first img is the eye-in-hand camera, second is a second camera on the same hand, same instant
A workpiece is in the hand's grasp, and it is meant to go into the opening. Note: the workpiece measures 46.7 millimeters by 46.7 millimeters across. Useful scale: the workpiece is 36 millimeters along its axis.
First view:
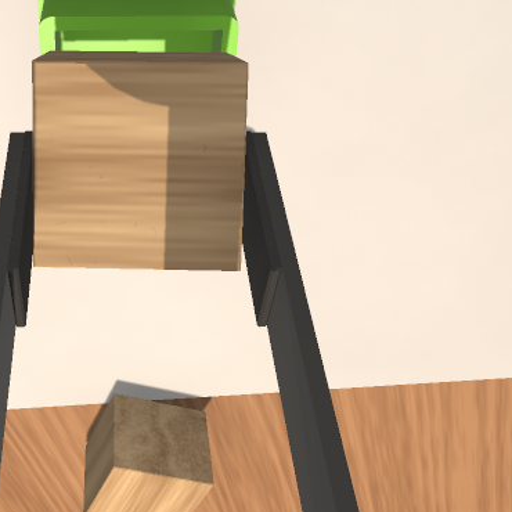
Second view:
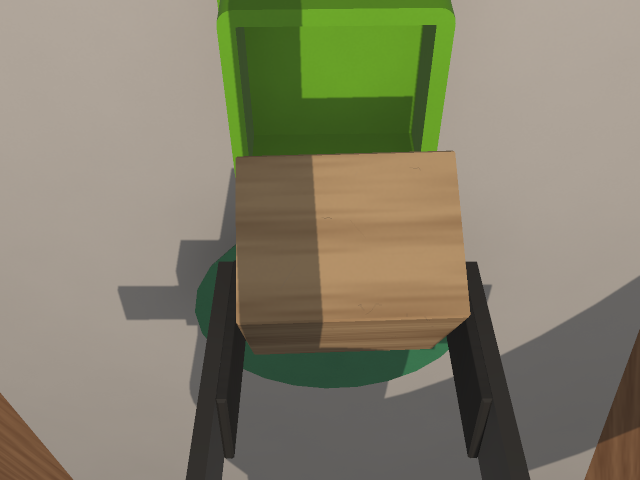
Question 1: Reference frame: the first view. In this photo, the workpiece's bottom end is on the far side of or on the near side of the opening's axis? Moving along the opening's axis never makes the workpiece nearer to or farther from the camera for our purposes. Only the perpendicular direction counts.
Near side

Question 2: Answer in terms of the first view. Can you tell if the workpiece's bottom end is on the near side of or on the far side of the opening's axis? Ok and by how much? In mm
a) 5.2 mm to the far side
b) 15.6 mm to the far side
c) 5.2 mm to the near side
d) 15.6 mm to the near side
c

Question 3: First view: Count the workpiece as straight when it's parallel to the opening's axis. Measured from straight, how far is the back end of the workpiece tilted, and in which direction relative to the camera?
26°, toward the camera

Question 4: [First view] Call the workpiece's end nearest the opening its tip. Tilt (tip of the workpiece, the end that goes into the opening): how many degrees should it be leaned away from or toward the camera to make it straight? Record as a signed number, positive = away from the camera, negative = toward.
-26°

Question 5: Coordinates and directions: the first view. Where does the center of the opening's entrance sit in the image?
[137, 100]

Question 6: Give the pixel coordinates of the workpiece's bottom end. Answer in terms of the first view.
[137, 138]

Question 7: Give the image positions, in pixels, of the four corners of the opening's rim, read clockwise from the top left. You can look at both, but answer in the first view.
[54, 30], [223, 30], [210, 162], [62, 162]

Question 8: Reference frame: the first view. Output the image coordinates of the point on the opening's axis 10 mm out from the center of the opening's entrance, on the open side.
[138, 119]

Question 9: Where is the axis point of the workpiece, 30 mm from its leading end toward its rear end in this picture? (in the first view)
[138, 162]

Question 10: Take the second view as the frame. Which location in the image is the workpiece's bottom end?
[341, 190]

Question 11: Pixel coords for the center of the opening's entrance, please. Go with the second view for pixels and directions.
[335, 107]

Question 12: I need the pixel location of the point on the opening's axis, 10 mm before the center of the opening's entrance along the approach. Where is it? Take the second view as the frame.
[336, 131]

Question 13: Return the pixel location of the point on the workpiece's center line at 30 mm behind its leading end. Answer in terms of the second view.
[346, 312]

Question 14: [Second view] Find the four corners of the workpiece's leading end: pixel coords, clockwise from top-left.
[235, 155], [454, 149], [422, 217], [252, 222]

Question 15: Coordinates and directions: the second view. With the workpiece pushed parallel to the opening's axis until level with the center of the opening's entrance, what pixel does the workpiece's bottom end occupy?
[338, 123]

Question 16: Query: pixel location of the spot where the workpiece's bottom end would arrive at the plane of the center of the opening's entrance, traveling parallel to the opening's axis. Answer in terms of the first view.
[134, 86]
